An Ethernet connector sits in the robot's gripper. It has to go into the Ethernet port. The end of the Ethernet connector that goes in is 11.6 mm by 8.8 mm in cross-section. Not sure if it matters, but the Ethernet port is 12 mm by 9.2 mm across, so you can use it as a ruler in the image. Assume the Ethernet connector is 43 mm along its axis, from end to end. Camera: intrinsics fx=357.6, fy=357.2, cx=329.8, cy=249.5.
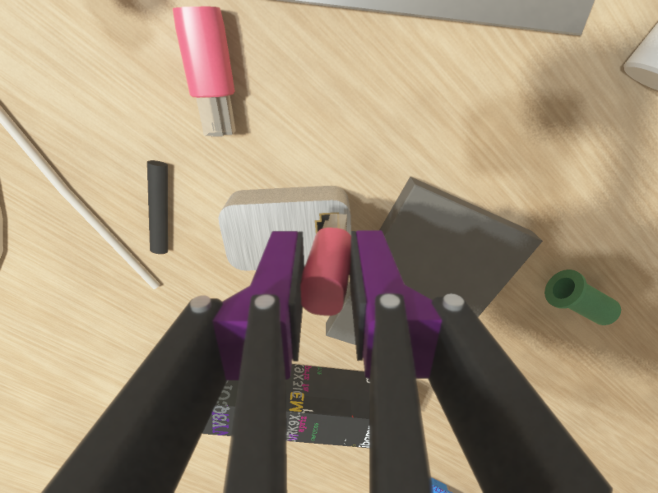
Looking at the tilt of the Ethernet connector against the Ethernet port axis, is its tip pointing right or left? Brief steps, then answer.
Tip at (338, 226)
30 mm back along its center line: (328, 270)
If it were straight, that would be at (341, 266)
The difference has a component of 13.5 px left
At about 2.99 px/mm, that's 13.5 / 2.99 = 4.5 mm
Its back end leans asin(4.5 / 30) = 9° that way, so its tip points right
Final answer: Right

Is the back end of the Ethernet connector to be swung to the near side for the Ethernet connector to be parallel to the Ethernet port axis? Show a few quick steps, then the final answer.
Tip at (338, 226)
30 mm back along its center line: (328, 270)
If it were straight, that would be at (341, 266)
The difference has a component of 3.7 px to the far side
At about 2.49 px/mm, that's 3.7 / 2.49 = 1.5 mm
Its back end leans asin(1.5 / 30) = 3° that way, so its tip points to the near side
Final answer: Yes

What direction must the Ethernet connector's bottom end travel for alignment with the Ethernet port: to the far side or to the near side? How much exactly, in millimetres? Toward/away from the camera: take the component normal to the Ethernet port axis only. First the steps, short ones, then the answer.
Tip at (338, 226), Ethernet port at (329, 226)
Gap along the axis ≈ 12.8 mm
Pushed straight in, it lands at (337, 213)
Its miss has a component of 13.1 px to the near side
Scale that way ≈ 2.05 px/mm
Offset = 13.1 / 2.05 = 6.4 mm
Final answer: 6.4 mm to the far side

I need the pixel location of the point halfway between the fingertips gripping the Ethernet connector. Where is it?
(327, 256)

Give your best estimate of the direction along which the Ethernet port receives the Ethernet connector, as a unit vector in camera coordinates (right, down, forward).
[-0.01, -0.51, 0.86]

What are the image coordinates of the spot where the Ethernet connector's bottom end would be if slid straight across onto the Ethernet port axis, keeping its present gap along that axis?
(330, 240)
